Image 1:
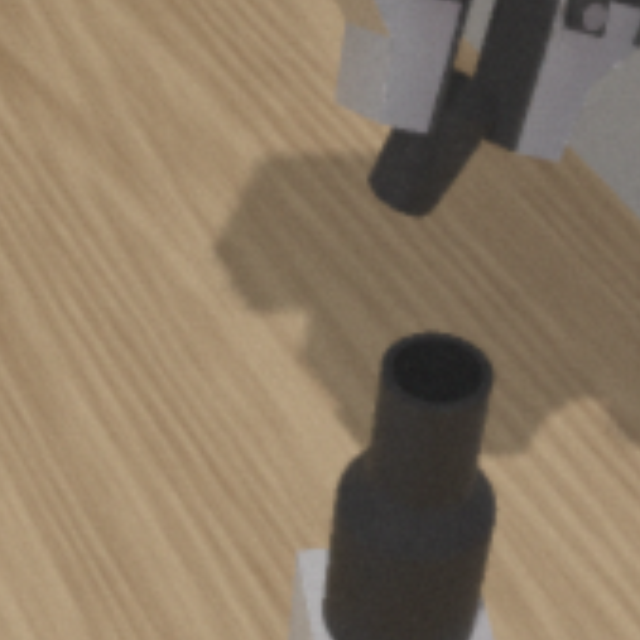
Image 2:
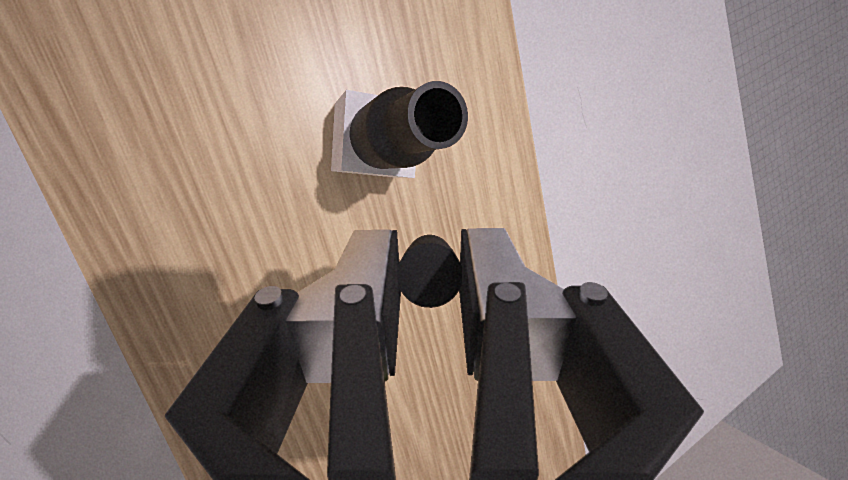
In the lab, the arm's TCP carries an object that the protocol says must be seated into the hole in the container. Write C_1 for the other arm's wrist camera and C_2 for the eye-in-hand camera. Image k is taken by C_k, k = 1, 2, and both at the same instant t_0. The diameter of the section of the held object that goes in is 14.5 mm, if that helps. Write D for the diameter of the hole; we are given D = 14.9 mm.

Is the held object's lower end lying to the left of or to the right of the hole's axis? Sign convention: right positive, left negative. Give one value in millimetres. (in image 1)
-10.4
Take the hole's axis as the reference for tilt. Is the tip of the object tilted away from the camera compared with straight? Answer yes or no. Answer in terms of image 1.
no
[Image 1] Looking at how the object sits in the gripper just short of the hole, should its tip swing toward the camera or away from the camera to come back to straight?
Its tip should swing 7.2° away from the camera.
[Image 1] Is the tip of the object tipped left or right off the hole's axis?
left
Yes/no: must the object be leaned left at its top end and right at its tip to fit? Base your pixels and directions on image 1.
yes
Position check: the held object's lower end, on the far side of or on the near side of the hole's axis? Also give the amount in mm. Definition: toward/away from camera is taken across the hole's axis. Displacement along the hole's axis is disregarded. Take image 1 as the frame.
38.9 mm to the far side
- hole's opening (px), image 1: (437, 371)
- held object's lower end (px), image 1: (401, 192)
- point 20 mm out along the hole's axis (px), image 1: (451, 281)
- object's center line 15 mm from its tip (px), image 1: (440, 126)
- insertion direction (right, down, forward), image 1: [-0.02, 0.70, 0.72]
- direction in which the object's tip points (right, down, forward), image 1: [-0.37, 0.68, 0.63]
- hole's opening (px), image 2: (438, 115)
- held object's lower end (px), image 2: (429, 256)
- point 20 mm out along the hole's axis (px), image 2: (471, 103)
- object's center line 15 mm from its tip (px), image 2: (429, 268)
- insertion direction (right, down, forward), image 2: [-0.35, -0.16, 0.92]
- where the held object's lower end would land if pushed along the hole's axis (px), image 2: (424, 253)
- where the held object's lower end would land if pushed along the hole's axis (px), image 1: (398, 211)
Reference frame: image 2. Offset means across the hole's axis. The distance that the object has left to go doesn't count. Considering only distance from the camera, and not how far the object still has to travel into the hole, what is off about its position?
It is too close to the camera
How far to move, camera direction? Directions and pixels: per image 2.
1.2 mm away from the camera.
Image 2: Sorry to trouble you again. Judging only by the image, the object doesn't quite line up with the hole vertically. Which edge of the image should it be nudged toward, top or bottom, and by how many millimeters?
Top, 40.3 mm
